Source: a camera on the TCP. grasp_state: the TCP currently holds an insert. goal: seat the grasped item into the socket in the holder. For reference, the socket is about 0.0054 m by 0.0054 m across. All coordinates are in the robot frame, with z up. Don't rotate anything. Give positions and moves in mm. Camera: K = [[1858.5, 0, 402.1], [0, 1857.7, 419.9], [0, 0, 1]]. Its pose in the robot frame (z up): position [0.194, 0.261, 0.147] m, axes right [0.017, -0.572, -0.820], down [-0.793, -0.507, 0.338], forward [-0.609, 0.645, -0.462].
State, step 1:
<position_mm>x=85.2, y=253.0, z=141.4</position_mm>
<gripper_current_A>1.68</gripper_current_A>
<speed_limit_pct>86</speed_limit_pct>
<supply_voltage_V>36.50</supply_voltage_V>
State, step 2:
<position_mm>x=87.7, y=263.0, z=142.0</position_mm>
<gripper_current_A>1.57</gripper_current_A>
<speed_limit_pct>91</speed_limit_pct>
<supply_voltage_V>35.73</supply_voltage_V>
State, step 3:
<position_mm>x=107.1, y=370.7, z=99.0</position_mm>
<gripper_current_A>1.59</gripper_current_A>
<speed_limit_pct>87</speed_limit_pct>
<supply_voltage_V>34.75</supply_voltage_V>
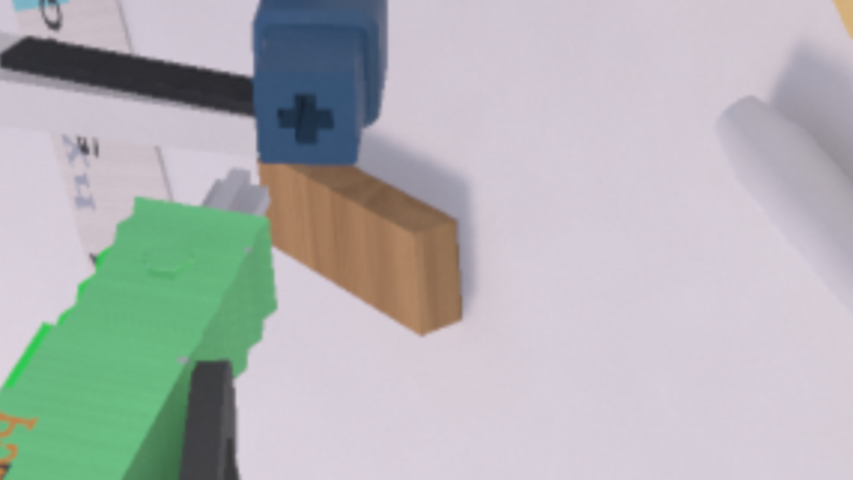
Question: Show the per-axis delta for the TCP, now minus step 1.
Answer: x=21.9, y=117.7, z=-42.4
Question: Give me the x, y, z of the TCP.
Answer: x=107.1, y=370.7, z=99.0
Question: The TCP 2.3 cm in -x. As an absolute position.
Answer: x=84.1, y=370.7, z=99.0
